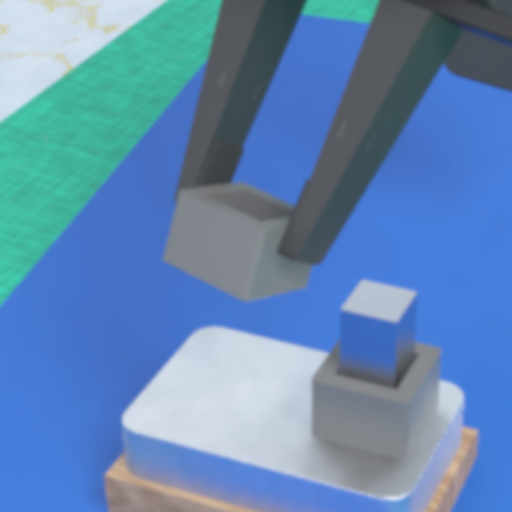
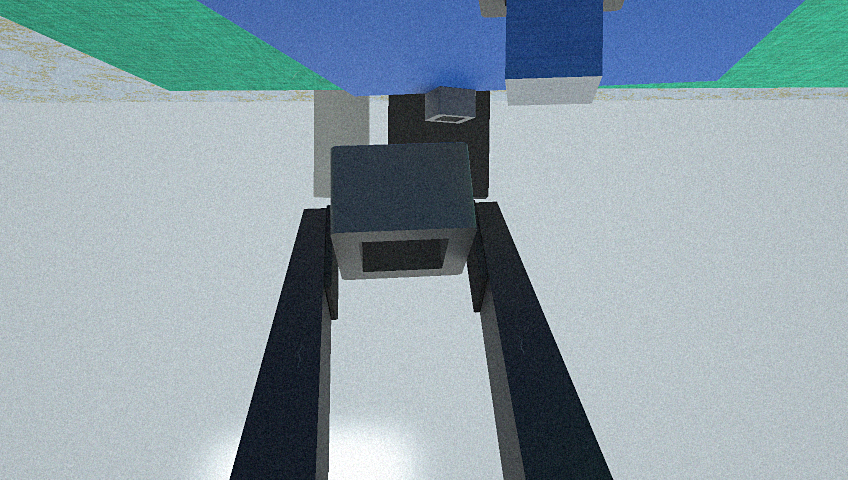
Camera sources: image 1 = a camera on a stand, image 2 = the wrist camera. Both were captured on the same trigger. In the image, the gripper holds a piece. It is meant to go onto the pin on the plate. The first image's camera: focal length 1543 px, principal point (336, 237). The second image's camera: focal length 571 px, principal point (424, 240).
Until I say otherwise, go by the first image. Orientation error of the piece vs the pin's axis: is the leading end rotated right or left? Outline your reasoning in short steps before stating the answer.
Leading end at (235, 274)
20 mm back along its center line: (252, 207)
If it were straight, that would be at (233, 211)
The difference has a component of 19.0 px right
At about 3.69 px/mm, that's 19.0 / 3.69 = 5.1 mm
Its tail end leans asin(5.1 / 20) = 15° that way, so its leading end points left
Final answer: left
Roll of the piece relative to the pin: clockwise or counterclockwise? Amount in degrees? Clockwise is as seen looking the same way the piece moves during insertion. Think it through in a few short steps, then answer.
Across its leading end, its midline runs from (193, 253) to (277, 295)
Matched to the pin, that would run from (187, 255) to (283, 293)
So it's rolled about 13° clockwise
Final answer: 13° clockwise
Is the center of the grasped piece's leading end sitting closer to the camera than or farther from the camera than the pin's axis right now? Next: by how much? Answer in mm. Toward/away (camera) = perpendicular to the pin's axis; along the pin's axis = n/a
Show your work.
The first image: leading end at (235, 274), pin at (379, 300)
The second image: leading end at (398, 176), pin at (551, 92)
Let g be the gap along the axis, d the offset away from the first image's camera, and s the offset to the right in the first image
s ≈ -40.5 mm
In the first image it looks 6.1 mm out along the axis: 0.84 g + 0.55 d + 0.03 s = 6.1
In the second image it looks 18.3 mm out along the axis: 0.96 g - 0.28 d - 0.11 s = 18.3
Solving: g = 12.7 mm, d = -6.0 mm
Final answer: 6.0 mm closer
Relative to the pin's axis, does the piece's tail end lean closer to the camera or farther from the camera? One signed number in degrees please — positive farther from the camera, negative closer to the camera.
14
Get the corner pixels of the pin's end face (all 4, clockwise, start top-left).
(362, 279), (417, 291), (396, 322), (340, 309)
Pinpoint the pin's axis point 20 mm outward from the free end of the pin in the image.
(380, 240)
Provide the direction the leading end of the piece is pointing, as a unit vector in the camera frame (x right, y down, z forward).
[-0.26, 0.92, 0.28]
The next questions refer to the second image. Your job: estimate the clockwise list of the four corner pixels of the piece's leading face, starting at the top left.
(329, 145), (468, 141), (454, 201), (341, 206)
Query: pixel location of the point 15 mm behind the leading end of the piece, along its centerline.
(402, 234)
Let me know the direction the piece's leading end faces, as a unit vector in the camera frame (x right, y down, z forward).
[-0.07, -0.92, 0.38]
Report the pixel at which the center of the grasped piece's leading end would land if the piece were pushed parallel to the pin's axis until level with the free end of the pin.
(400, 123)
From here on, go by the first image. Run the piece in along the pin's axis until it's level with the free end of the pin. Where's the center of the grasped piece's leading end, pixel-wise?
(236, 313)
